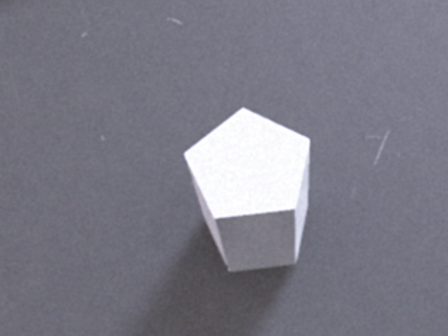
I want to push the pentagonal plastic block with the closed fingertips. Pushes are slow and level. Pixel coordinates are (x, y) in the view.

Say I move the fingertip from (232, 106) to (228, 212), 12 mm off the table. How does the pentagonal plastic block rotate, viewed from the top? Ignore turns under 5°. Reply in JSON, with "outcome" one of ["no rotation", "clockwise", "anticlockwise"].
{"outcome": "anticlockwise"}
